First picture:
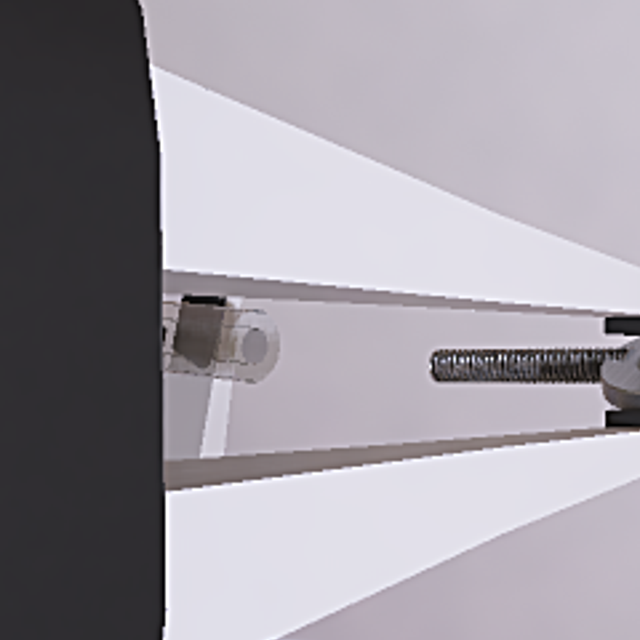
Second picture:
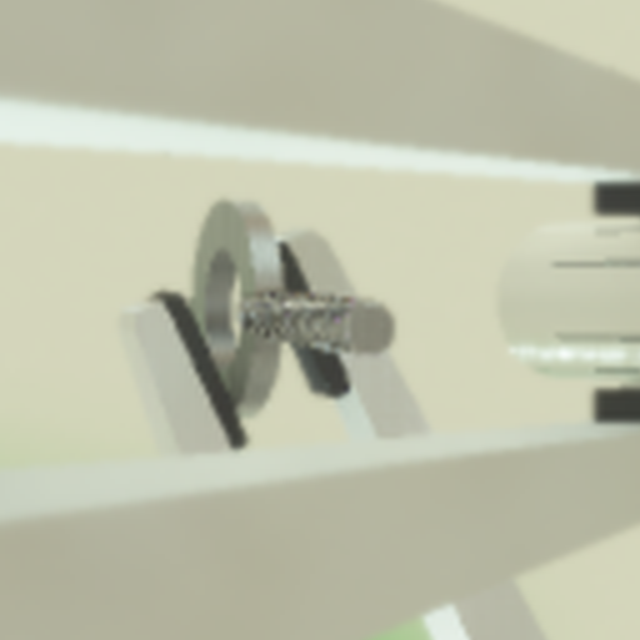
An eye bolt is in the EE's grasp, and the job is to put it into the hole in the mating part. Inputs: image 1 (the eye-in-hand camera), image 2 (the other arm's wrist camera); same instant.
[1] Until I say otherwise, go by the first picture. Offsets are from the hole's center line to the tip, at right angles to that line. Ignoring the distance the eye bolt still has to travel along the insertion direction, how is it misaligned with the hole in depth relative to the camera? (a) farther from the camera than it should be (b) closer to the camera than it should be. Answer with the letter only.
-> b
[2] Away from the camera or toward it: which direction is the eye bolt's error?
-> Toward the camera.
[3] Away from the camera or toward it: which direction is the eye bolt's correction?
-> Away from the camera.
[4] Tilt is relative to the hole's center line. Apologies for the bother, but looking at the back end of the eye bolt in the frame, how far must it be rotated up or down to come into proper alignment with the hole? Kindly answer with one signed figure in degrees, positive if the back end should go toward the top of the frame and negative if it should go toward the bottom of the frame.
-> -5°
